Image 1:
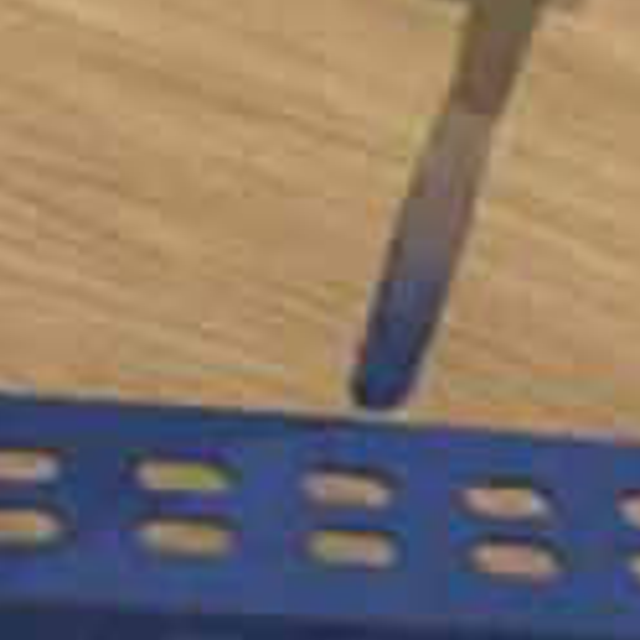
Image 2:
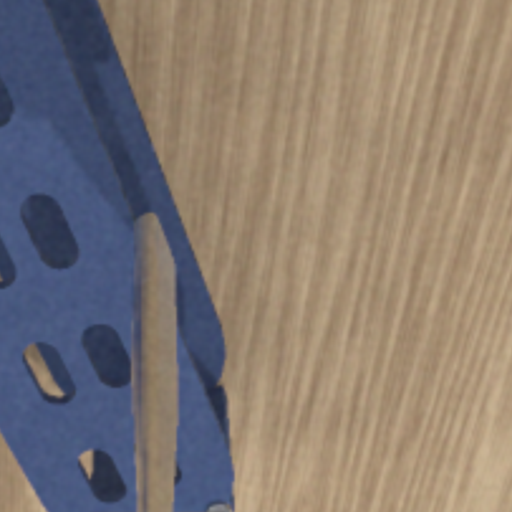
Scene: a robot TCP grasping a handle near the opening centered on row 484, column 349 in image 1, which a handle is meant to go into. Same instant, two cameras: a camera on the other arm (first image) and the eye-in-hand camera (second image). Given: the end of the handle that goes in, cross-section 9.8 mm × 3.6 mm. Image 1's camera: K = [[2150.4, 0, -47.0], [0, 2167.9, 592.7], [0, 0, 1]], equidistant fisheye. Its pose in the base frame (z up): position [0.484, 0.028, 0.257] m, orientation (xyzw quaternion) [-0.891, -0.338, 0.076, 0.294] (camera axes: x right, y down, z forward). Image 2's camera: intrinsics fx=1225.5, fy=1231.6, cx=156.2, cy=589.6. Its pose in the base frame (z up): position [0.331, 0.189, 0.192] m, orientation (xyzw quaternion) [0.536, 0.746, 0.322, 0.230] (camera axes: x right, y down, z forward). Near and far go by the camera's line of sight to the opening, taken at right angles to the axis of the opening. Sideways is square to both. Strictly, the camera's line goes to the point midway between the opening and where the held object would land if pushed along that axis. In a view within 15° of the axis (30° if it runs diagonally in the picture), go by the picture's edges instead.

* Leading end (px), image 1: (374, 405)
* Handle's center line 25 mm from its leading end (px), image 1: (415, 280)
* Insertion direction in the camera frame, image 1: [-0.06, 0.58, 0.82]
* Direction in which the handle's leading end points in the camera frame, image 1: [-0.06, 0.58, 0.82]
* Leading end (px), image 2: (154, 230)
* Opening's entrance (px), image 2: (50, 232)
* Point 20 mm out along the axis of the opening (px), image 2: (40, 314)
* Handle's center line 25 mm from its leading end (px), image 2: (154, 335)
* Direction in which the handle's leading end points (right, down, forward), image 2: [0.00, -0.73, 0.69]
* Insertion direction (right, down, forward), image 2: [0.00, -0.73, 0.69]
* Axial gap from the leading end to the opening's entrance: 0 mm
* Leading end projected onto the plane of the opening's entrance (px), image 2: (154, 230)
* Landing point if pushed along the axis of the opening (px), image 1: (374, 406)
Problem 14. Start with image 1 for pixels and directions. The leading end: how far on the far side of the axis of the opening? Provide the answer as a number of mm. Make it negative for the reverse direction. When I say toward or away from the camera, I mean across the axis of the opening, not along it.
15
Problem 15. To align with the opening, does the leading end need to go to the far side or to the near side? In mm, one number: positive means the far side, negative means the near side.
-15
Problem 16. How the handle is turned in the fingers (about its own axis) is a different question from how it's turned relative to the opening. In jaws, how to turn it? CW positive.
+20°
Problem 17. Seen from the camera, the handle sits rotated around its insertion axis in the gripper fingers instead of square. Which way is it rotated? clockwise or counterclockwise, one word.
counterclockwise
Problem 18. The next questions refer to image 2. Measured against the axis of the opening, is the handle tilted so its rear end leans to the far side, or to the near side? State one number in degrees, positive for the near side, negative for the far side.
0
